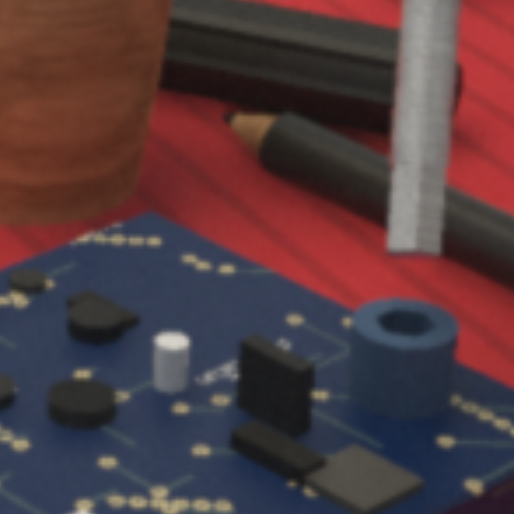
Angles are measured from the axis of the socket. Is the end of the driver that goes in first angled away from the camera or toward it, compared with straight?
toward
